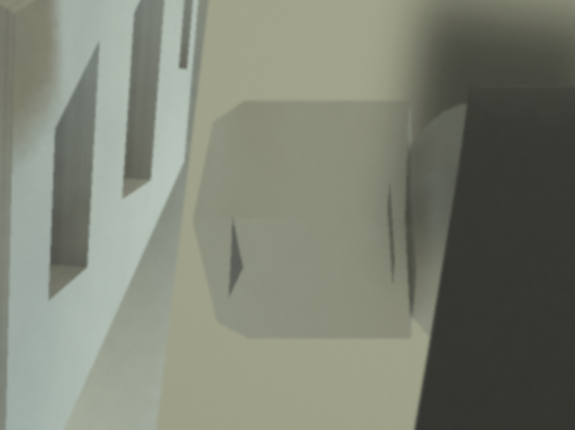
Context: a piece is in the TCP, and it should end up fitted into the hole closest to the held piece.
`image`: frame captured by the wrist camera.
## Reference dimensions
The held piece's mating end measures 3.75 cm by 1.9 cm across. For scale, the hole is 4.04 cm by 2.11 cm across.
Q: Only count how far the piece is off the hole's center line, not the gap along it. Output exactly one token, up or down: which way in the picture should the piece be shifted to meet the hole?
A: up
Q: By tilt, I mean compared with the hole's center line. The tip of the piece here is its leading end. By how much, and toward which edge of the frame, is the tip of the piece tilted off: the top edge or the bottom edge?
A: 6° toward the bottom edge
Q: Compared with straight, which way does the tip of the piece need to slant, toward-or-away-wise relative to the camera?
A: Toward the camera
